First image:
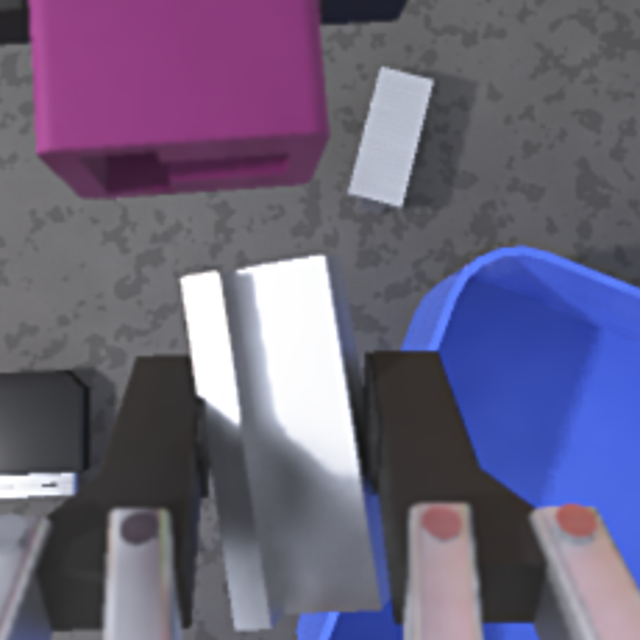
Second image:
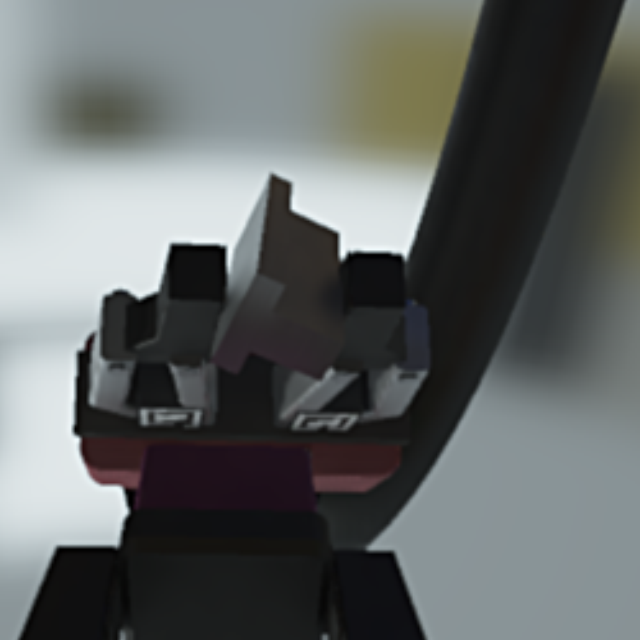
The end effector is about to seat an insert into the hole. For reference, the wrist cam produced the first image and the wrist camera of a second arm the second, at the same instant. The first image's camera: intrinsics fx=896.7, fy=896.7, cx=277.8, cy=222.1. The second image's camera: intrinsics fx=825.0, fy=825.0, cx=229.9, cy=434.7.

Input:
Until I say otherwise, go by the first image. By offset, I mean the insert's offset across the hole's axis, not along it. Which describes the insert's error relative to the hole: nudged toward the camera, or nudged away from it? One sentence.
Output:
It's nudged away from the camera.

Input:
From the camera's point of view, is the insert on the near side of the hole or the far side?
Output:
The far side.

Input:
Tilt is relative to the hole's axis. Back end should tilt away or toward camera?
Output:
toward

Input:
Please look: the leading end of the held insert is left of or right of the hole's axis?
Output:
right

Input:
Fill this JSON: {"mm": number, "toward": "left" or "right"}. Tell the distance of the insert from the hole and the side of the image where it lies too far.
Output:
{"mm": 9.0, "toward": "right"}

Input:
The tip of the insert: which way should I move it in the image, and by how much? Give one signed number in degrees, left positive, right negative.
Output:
-5°

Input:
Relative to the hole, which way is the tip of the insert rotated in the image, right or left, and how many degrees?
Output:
Left, 5 degrees

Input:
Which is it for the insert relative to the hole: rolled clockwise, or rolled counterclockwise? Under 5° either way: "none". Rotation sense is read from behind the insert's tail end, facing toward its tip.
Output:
counterclockwise
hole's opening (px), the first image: [191, 170]
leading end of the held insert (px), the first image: [270, 266]
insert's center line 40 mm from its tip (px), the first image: [314, 547]
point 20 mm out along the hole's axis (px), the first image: [203, 350]
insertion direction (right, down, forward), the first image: [-0.08, -0.99, 0.13]
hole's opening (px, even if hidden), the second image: [226, 510]
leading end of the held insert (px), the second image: [283, 341]
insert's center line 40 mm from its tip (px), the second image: [290, 244]
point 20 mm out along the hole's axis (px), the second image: [227, 446]
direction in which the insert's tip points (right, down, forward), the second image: [-0.09, 0.60, -0.80]
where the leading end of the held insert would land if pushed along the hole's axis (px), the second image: [285, 367]
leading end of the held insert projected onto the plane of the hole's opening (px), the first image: [265, 206]

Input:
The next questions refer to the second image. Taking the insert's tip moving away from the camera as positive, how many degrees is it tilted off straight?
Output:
2°
